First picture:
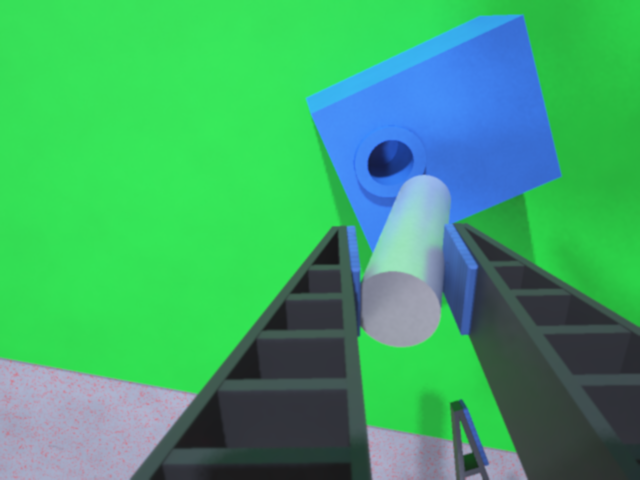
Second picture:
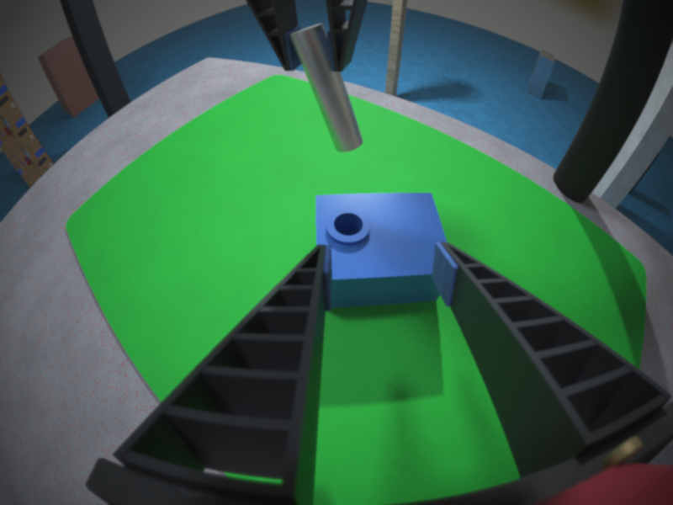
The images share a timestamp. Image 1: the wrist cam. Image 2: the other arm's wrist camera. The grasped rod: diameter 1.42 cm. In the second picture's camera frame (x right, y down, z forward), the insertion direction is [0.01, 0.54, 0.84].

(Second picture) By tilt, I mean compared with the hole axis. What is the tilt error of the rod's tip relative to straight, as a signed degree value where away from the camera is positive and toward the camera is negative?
-7°
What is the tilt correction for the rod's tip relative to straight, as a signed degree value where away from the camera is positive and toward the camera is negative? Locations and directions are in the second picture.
+7°
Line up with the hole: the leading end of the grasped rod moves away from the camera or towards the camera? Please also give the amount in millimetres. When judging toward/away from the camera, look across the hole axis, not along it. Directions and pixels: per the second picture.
5.2 mm towards
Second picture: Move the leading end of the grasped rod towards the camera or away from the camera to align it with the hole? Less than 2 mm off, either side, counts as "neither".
towards
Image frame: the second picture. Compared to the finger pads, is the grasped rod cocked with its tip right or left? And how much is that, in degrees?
15° right
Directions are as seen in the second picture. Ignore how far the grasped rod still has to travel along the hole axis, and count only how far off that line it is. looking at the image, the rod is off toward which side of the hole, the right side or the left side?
the left side
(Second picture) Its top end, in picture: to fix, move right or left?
right
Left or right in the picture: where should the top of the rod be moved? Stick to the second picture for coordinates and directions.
Right
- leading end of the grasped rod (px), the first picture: (423, 200)
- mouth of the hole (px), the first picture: (390, 163)
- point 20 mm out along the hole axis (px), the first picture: (402, 178)
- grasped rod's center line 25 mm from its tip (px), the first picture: (415, 234)
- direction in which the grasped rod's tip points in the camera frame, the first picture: [0.27, -0.37, 0.89]
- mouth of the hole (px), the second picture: (348, 223)
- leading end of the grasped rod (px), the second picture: (349, 144)
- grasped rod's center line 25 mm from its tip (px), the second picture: (332, 98)
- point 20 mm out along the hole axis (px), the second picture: (349, 201)
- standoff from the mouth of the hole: 56.0 mm
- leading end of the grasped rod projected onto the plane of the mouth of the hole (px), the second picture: (346, 217)
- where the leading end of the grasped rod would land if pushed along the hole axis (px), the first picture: (384, 151)
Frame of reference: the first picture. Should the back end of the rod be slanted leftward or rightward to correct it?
It should be slanted rightward.
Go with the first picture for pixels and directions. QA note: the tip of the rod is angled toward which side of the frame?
Right
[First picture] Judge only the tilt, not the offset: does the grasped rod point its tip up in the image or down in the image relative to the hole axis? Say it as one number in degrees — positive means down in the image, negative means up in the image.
1
